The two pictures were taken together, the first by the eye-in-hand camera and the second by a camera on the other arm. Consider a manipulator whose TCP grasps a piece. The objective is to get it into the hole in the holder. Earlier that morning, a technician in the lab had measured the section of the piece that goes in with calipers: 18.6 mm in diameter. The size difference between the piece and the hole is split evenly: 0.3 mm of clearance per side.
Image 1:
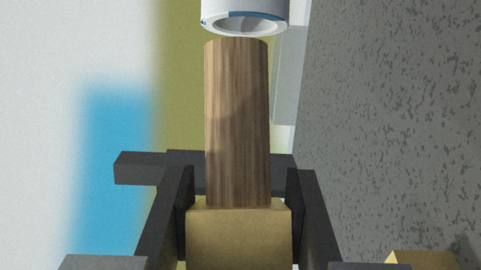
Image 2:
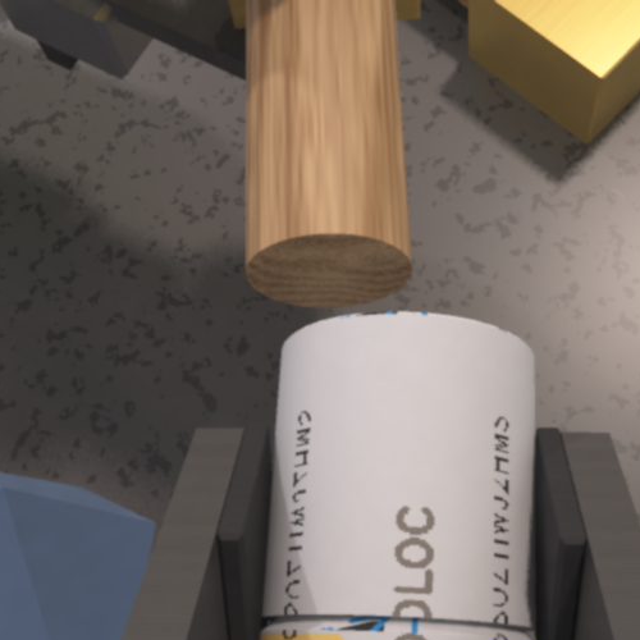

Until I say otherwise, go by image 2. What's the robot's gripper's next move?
Tilt the piece's back end 5° to the right and 3° toward the viewer, pivoting on its tip. Shift the piece 9 mm to the right and 2 mm away from the viewer. Then guide it straight in.
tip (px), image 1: (236, 47)
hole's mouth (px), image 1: (244, 26)
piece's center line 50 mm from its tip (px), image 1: (238, 219)
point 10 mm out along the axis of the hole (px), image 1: (243, 58)
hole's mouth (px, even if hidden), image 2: (407, 356)
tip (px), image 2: (329, 273)
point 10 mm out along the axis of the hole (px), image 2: (411, 273)
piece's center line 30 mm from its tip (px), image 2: (322, 53)
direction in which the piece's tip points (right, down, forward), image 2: [0.05, 0.94, -0.35]
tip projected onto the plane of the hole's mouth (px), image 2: (324, 346)
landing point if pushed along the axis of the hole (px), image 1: (236, 17)
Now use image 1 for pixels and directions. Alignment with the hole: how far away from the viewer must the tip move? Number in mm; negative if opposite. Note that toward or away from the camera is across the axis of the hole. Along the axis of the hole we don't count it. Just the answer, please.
9
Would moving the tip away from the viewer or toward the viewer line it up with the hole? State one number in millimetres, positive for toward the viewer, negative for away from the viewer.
-9
